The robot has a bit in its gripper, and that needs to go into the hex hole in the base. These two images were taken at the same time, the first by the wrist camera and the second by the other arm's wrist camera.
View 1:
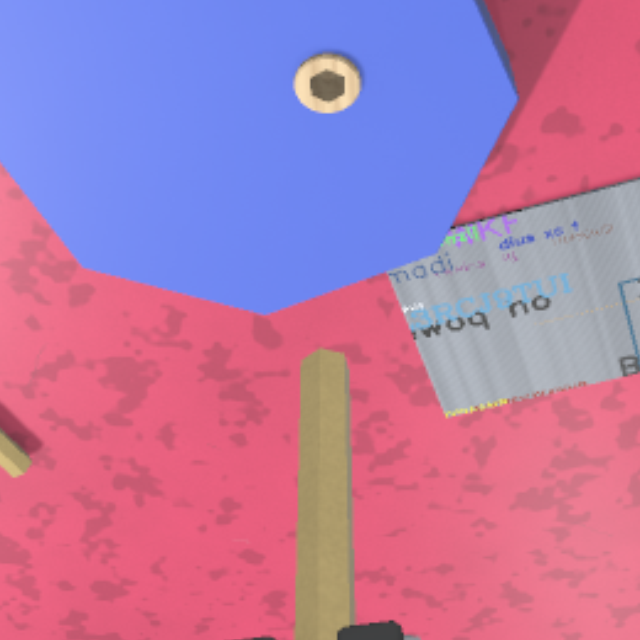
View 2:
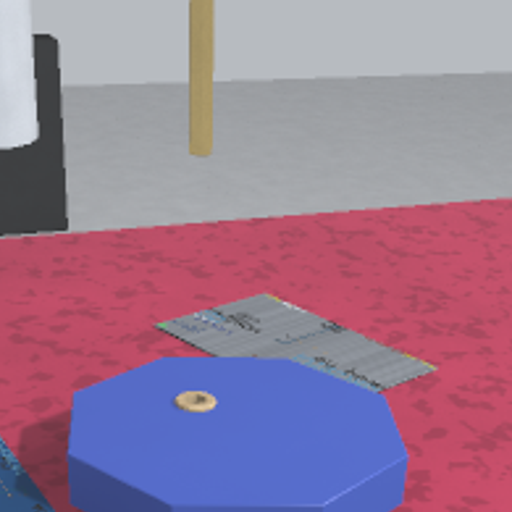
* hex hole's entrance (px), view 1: (327, 86)
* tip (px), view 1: (325, 364)
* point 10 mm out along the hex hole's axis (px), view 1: (327, 117)
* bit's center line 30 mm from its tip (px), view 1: (325, 569)
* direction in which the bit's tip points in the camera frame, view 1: [0.00, -0.59, 0.81]
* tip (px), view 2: (200, 153)
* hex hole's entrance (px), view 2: (195, 399)
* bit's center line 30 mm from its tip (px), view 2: (201, 20)
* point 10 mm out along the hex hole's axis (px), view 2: (195, 366)
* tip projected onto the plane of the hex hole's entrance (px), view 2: (197, 399)
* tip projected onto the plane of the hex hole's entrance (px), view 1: (325, 88)
